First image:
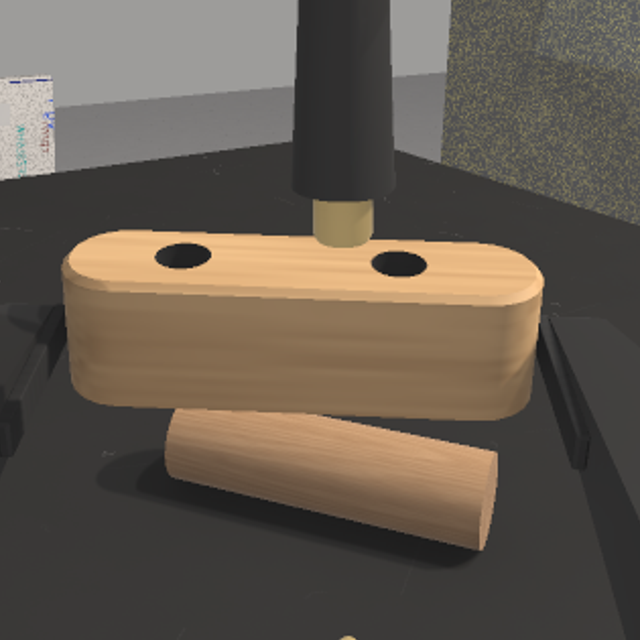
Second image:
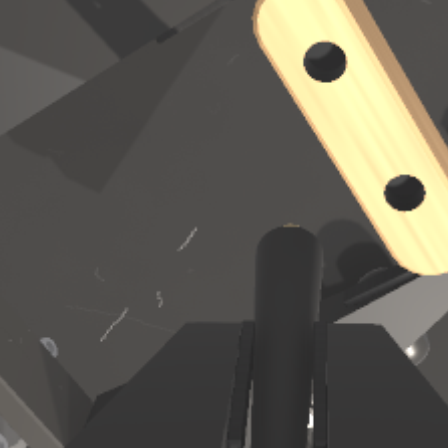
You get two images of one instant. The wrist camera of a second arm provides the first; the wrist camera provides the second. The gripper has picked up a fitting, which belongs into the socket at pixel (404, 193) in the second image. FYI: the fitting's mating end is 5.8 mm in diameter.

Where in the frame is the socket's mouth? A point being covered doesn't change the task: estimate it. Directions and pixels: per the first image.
(399, 263)

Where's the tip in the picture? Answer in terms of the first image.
(342, 238)

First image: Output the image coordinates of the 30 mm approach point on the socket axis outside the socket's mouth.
(412, 9)

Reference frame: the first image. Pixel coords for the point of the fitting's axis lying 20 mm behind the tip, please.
(343, 33)

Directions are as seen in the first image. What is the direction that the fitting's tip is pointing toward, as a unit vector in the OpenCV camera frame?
[0.00, 0.96, 0.29]

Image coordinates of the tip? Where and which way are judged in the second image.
(290, 239)

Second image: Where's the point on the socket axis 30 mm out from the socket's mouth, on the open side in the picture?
(408, 298)

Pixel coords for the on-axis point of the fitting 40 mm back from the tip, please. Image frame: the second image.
(281, 398)

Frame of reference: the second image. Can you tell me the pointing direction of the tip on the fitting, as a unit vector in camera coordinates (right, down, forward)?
[0.00, -0.37, 0.93]

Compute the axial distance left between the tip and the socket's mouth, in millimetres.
11.1 mm

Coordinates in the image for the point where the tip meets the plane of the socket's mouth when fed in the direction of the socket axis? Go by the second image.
(296, 205)

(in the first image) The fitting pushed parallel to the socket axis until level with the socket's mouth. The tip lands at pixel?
(339, 336)

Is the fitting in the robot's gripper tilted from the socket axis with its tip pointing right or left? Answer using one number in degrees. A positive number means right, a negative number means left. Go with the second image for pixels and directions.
-3

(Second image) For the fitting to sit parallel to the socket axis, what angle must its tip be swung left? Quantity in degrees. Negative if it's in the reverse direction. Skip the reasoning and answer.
-3

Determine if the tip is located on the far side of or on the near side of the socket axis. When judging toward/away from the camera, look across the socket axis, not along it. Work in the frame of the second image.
Far side

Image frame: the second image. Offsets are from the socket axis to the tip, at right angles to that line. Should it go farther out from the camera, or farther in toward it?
Farther in toward the camera, 3.5 mm.

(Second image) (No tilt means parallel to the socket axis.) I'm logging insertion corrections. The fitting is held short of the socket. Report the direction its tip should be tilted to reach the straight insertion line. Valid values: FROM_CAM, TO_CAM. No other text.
TO_CAM
